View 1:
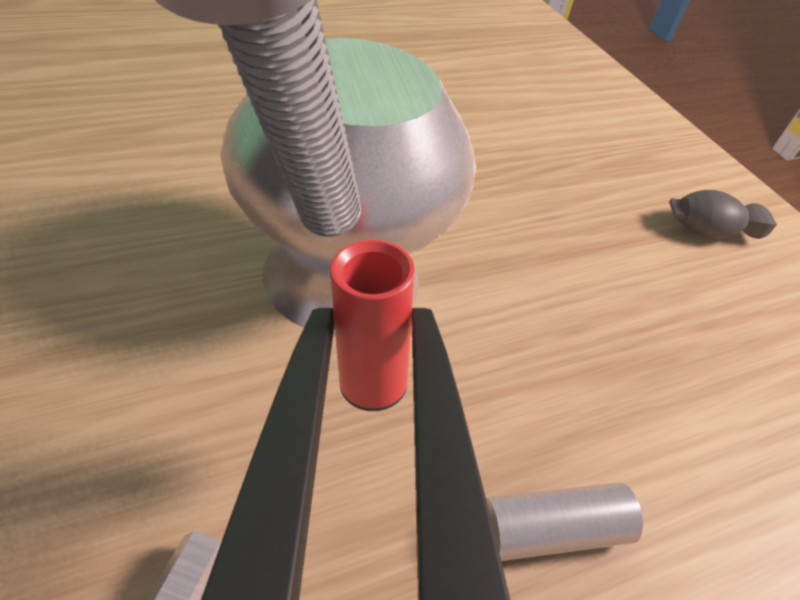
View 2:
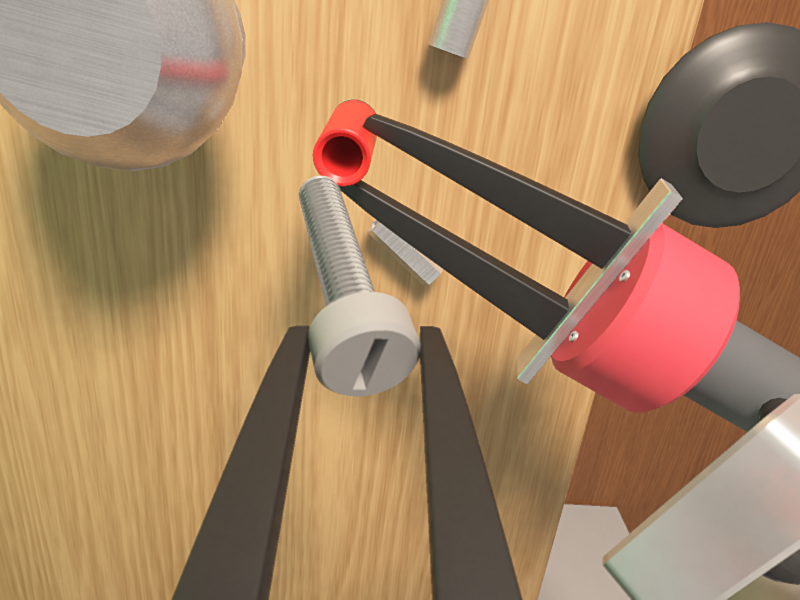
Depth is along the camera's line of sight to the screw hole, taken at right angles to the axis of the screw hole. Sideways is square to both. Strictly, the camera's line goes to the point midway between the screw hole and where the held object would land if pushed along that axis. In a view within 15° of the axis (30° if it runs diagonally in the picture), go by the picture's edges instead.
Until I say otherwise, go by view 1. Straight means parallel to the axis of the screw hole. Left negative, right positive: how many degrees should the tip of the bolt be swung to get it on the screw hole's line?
-6°
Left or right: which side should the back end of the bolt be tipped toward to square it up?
Right
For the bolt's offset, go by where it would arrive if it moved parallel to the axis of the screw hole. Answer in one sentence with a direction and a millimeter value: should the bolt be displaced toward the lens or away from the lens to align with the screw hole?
It should be displaced 3 mm toward the lens.
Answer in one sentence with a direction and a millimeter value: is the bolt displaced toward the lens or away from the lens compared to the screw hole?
It is displaced 3 mm away from the lens.
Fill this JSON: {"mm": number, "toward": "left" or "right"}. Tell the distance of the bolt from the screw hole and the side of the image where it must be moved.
{"mm": 10, "toward": "right"}
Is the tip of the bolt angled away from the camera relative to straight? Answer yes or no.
yes
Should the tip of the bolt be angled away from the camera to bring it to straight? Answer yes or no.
no
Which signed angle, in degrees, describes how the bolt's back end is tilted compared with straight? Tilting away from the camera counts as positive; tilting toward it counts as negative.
-21°
